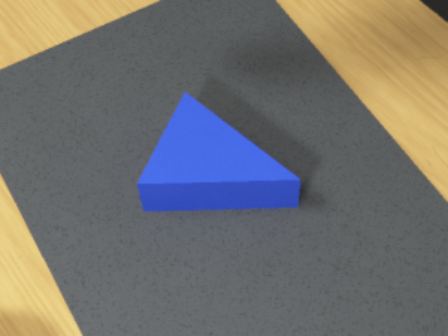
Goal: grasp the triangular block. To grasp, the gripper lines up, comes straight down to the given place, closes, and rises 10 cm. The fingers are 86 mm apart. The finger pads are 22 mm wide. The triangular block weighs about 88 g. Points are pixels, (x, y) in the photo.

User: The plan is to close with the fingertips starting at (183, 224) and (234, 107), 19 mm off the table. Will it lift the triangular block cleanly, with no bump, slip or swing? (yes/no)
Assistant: yes
